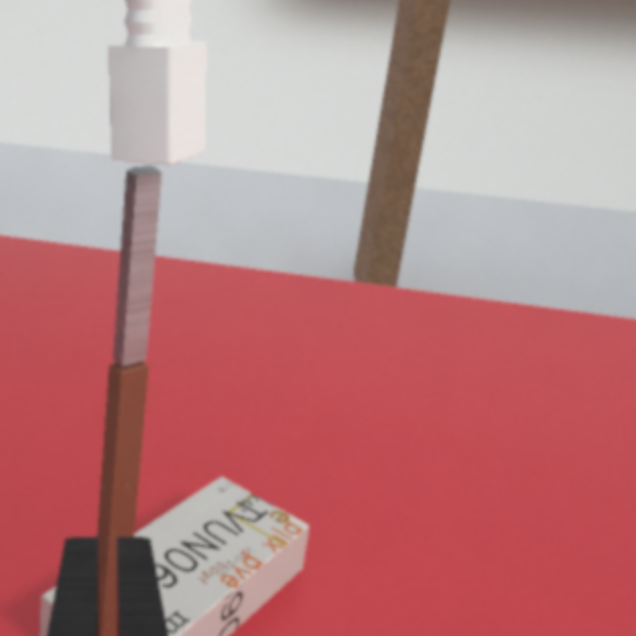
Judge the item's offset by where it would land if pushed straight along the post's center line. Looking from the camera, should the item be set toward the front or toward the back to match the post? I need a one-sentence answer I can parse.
It should be set toward the back.
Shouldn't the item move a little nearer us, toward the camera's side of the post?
No
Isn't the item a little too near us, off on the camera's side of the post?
Yes
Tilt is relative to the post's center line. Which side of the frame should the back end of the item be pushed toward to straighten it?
Right
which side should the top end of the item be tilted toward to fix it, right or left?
right
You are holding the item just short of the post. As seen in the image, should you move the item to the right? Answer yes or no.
No
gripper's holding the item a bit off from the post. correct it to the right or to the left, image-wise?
to the left
